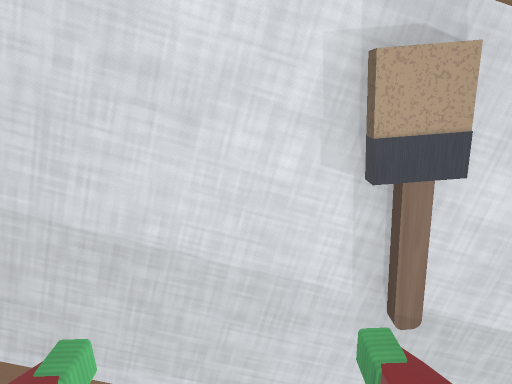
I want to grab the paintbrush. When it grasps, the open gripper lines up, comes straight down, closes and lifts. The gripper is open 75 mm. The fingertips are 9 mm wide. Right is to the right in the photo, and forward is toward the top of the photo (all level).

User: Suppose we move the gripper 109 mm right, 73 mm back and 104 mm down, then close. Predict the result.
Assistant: It's held firmly, and lifts cleanly.
